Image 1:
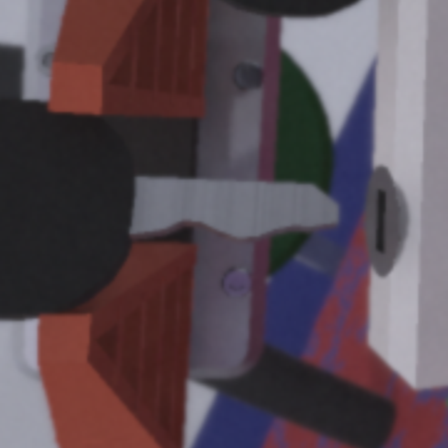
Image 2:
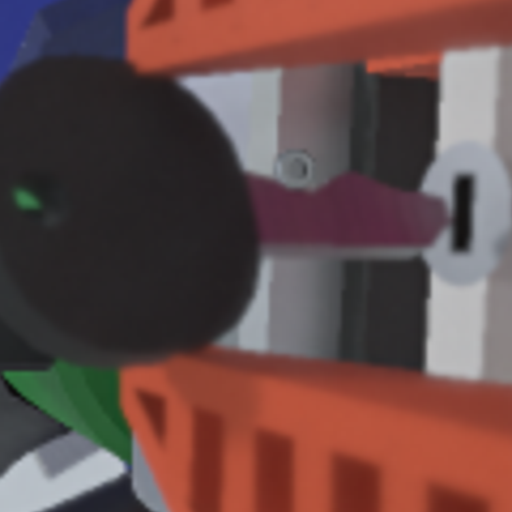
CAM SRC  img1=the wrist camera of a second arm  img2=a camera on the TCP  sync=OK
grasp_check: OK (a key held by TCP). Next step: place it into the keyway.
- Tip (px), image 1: (337, 216)
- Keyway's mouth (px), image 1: (381, 221)
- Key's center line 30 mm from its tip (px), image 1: (35, 207)
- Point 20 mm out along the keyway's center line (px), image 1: (188, 226)
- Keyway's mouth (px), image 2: (463, 213)
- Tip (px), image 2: (437, 214)
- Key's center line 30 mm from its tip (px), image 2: (133, 209)
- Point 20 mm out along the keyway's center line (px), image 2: (257, 201)
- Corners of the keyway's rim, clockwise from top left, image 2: (454, 173), (476, 173), (472, 254), (449, 253)
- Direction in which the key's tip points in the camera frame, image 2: [0.85, 0.00, 0.52]
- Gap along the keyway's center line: 4.3 mm
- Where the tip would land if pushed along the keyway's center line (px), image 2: (480, 217)
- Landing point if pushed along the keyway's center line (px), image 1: (375, 215)
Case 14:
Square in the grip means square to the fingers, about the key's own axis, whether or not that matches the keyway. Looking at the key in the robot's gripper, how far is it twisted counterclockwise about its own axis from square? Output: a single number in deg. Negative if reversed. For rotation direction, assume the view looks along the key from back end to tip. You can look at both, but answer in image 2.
22
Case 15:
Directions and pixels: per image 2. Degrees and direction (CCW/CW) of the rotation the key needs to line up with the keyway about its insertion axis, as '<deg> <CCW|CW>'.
22 CW
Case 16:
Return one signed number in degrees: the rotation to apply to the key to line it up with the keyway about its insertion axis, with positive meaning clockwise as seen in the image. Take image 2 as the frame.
22
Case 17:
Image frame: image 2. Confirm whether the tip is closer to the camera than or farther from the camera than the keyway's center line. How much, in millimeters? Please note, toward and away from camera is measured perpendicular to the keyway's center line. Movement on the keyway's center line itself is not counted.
Closer, 2.3 mm
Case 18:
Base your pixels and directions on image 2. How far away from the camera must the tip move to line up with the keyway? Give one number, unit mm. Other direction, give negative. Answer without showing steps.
2.3
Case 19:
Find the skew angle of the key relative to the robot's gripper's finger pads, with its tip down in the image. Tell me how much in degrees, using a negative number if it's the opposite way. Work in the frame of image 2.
0
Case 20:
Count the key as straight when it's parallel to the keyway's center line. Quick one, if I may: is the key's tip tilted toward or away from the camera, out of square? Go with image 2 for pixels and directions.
Away
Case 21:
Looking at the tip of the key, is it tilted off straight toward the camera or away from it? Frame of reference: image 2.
Away
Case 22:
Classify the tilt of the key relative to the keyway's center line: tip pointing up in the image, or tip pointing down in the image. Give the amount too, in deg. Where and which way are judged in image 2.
Up, 2°
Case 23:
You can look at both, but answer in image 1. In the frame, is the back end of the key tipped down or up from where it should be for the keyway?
up
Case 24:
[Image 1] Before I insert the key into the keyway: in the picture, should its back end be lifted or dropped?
Dropped
